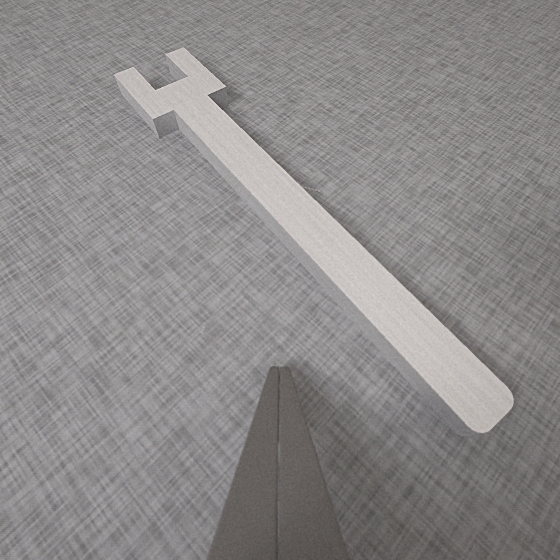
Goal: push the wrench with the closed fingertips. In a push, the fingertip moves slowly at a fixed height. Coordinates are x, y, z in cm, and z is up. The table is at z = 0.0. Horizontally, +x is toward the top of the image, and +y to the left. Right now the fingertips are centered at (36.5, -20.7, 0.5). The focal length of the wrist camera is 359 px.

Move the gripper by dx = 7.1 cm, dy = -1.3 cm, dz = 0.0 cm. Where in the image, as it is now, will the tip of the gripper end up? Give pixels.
(306, 219)

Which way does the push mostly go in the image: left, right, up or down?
up

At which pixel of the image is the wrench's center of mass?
(261, 183)

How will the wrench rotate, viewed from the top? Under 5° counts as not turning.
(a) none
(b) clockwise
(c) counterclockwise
c
